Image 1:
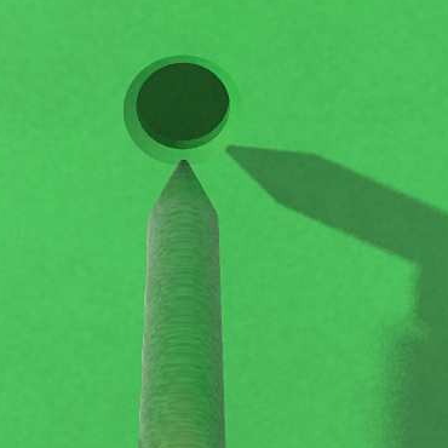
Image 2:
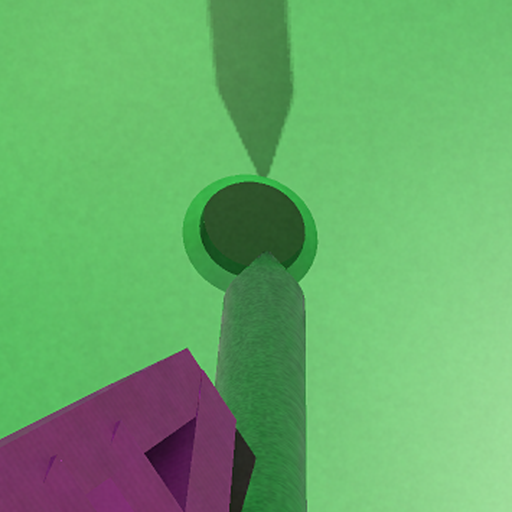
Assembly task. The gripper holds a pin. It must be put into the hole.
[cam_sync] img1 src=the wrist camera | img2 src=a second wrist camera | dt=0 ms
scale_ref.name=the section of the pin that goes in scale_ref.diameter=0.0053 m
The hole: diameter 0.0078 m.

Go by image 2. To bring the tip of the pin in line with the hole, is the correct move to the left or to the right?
left

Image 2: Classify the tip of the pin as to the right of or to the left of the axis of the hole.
right

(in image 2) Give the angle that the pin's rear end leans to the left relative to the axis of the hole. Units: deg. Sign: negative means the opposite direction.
-6

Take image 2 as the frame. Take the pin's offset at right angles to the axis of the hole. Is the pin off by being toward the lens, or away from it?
Toward the lens, 1.8 mm.

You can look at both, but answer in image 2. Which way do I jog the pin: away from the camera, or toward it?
away

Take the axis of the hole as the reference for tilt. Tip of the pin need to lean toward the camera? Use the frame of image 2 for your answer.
Yes

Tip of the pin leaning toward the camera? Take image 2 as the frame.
No
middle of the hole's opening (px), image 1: (183, 111)
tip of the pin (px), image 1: (183, 163)
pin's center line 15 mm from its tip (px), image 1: (183, 282)
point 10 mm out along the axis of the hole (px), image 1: (183, 162)
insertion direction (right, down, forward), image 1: [0.00, -0.37, 0.93]
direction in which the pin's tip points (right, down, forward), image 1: [0.00, -0.50, 0.86]
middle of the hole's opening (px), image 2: (249, 237)
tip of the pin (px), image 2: (266, 256)
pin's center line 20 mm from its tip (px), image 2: (260, 393)
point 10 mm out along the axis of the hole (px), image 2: (225, 304)
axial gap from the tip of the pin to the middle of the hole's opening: 5.1 mm
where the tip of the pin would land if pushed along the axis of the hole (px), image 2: (277, 223)
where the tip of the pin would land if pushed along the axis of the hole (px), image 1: (183, 137)

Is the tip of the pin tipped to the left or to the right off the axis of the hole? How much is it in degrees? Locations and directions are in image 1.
0°
